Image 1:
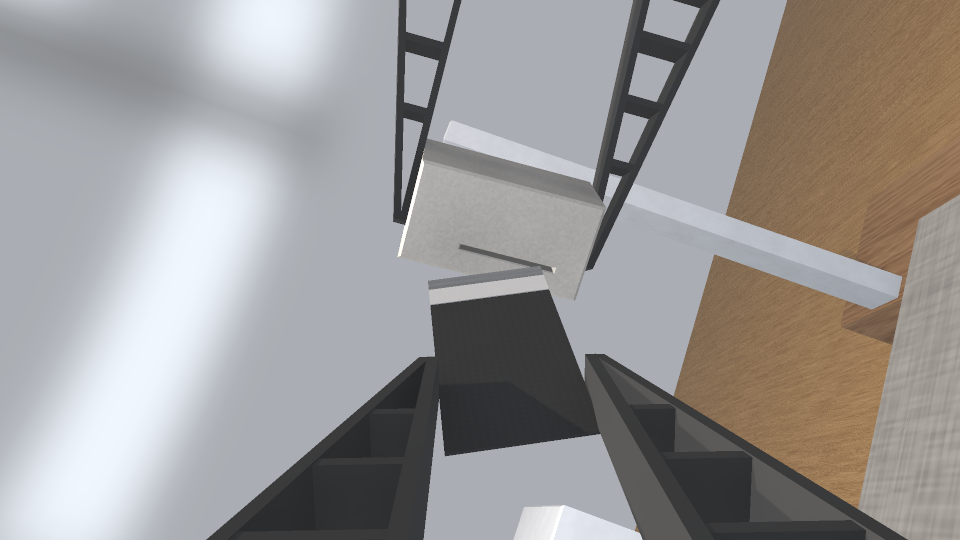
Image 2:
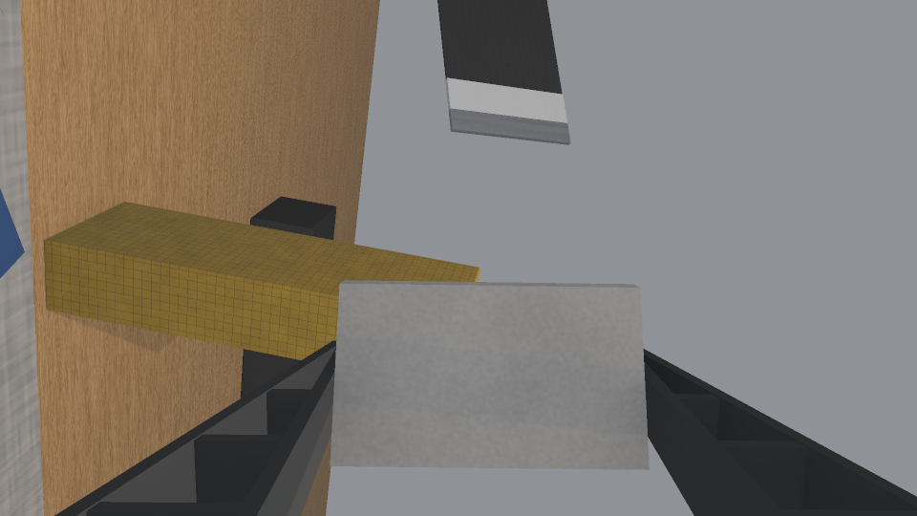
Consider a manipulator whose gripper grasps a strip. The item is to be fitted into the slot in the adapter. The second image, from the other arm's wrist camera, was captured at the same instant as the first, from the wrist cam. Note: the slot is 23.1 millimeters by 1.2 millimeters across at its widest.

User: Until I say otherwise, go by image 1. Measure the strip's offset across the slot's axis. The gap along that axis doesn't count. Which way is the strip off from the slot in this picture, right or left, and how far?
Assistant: Left, 5 mm

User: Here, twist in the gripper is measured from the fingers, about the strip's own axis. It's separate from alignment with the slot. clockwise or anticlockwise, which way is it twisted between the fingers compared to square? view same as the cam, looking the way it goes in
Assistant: anticlockwise

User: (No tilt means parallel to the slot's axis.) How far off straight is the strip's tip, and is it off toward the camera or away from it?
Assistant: 7°, toward the camera

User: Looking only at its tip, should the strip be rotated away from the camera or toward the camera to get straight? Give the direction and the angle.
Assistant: Away from the camera, 7°

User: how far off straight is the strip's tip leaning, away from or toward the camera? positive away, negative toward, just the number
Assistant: -7°

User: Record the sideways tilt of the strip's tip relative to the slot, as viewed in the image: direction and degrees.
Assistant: Left, 4°

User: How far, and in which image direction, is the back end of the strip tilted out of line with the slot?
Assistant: 4° to the right

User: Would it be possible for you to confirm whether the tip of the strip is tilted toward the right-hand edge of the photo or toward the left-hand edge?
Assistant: It is tilted toward the left-hand edge.

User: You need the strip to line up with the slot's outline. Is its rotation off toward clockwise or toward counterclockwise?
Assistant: It's off toward counterclockwise.

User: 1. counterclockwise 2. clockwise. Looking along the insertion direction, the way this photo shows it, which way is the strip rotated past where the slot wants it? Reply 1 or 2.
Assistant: 1

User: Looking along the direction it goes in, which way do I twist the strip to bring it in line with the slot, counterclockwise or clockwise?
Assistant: Twist it 21° clockwise.

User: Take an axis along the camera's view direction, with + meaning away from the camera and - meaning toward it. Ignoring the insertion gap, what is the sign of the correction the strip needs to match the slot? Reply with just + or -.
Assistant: +
